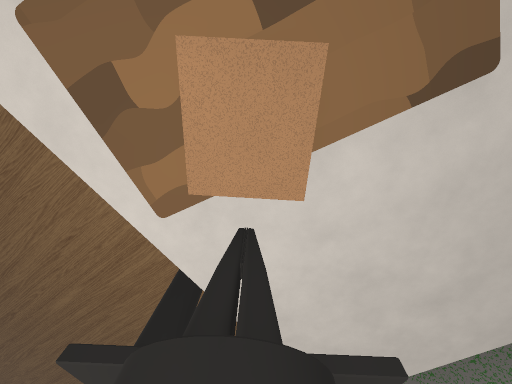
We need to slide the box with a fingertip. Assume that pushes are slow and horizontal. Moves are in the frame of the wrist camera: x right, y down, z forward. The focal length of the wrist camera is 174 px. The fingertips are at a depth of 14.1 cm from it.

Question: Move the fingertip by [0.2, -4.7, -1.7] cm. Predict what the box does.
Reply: It slides along with almost no turn.

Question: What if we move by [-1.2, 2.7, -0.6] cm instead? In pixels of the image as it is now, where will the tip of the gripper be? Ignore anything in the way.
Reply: [230, 270]

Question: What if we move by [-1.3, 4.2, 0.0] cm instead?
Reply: [230, 286]

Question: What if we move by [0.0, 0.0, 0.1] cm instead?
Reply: [246, 233]

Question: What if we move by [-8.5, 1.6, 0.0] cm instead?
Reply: [142, 254]

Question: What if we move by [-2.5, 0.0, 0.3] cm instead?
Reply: [216, 233]

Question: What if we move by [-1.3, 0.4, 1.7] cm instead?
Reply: [232, 233]

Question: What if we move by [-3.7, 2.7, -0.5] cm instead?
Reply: [199, 269]

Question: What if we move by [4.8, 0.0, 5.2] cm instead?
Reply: [292, 222]
